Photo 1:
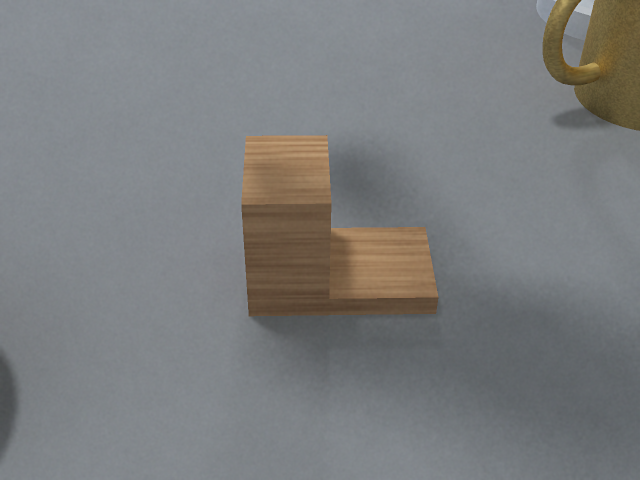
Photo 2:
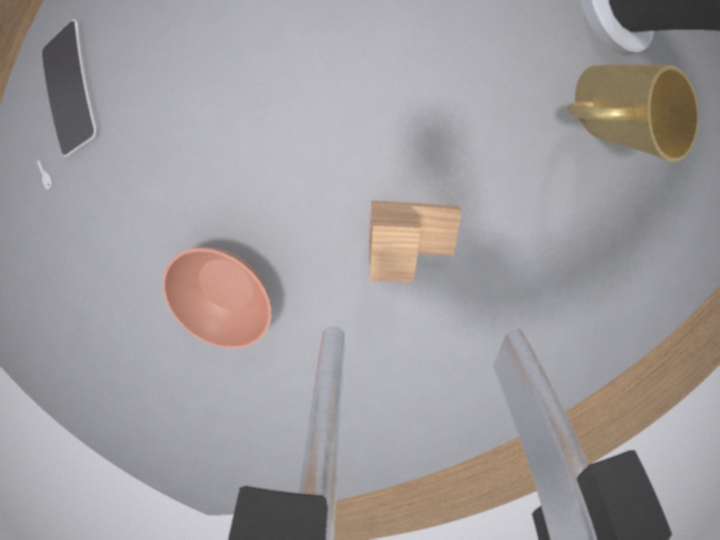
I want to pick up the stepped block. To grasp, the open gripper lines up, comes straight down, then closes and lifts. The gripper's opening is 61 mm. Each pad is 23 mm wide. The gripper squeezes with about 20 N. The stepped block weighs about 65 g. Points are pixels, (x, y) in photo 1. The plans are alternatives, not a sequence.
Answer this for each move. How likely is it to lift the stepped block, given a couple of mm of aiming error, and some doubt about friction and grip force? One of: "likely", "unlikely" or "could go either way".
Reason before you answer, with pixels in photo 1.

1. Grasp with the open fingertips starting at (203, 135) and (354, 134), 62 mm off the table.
Way in: clear.
Between the pads: nothing. They close 3 mm short of it.
Answer: unlikely

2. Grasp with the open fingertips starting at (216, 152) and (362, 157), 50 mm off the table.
Way in: clear.
The fingers overlap it by 10 mm from their tips.
Width at the pads: 33 mm
Once gripped, the pads press on it head-on.
Weight: about 65 g
Center of mass: (304, 234), 20 mm horizontally from the middle of where it's gripped
The pads can hold that.
Answer: likely
